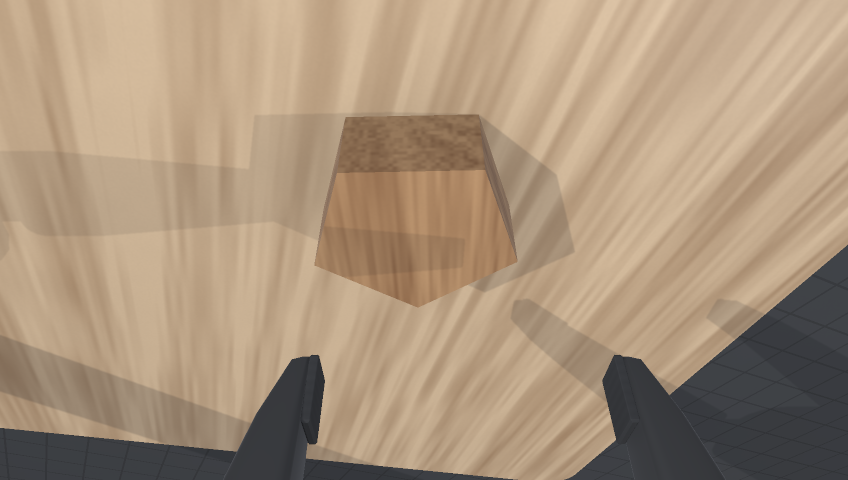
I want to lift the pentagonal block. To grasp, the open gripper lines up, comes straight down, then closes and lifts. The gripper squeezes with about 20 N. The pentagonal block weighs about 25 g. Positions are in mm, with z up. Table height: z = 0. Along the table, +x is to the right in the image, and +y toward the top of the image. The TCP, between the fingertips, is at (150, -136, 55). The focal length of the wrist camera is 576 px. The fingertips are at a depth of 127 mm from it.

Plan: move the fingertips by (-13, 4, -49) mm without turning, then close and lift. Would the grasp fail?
No.

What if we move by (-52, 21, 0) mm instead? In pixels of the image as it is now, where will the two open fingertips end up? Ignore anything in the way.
(40, 312) and (364, 312)

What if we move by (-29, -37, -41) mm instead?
(262, 315) and (461, 315)

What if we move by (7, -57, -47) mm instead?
(379, 333) and (560, 333)

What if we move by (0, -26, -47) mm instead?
(351, 277) and (554, 278)

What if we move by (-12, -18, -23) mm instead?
(297, 327) and (528, 327)

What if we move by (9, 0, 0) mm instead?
(361, 366) and (645, 366)

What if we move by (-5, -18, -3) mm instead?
(313, 395) and (568, 395)

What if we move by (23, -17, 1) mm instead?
(425, 407) and (685, 407)
